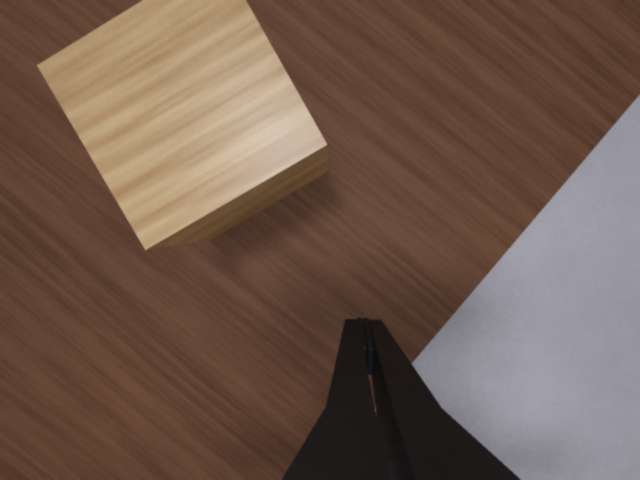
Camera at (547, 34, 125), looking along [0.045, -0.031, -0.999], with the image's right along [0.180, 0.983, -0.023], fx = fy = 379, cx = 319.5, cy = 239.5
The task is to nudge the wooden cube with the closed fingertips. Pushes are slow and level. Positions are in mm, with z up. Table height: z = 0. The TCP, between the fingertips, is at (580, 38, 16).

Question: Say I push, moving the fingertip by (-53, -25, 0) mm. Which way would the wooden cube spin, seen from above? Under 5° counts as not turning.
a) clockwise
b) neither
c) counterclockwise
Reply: b
